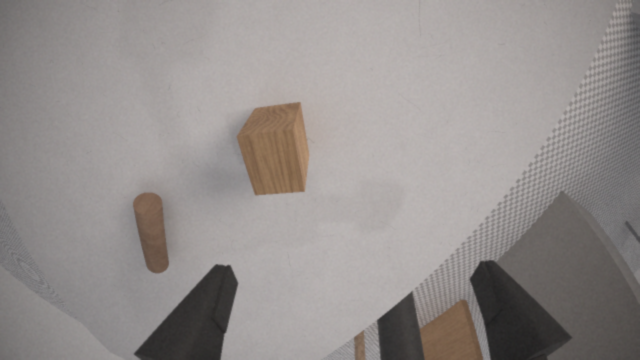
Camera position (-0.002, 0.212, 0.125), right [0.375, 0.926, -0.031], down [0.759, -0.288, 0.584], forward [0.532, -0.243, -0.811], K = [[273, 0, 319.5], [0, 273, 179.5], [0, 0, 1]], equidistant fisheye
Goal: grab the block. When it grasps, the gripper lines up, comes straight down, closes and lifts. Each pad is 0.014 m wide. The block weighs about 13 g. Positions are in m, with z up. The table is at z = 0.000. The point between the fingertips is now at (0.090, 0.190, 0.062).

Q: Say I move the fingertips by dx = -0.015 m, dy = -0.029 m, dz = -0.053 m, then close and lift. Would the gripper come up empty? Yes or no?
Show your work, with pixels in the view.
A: Open fingertips: (205, 189) and (388, 189)
Their height above the table: 0.009 m
Way in: clear.
Between the pads: nothing. They close 0.007 m to the side of it.
Answer: Yes

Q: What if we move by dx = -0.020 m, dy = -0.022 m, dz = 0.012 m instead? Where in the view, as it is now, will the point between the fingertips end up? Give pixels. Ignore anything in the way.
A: (285, 289)

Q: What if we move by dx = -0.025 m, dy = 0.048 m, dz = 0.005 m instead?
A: (482, 211)
